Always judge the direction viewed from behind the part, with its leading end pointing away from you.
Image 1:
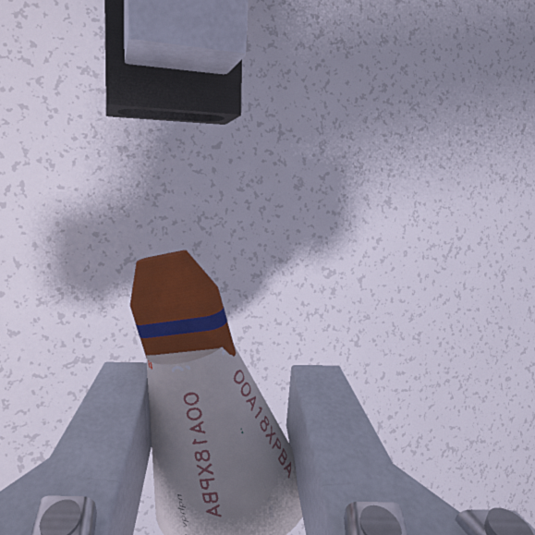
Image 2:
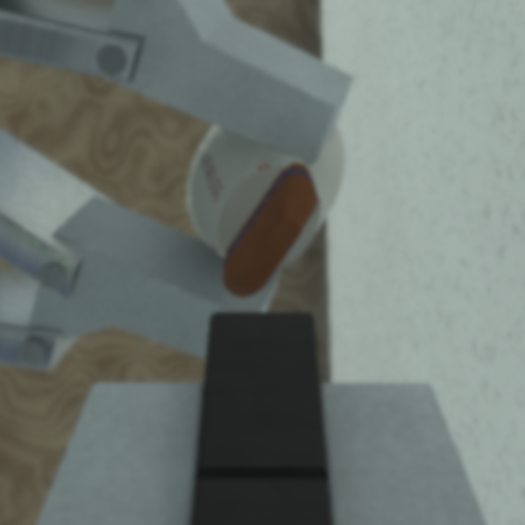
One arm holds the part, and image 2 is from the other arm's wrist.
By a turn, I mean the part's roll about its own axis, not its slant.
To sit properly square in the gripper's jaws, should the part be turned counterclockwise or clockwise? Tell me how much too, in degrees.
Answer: Clockwise, 16 degrees
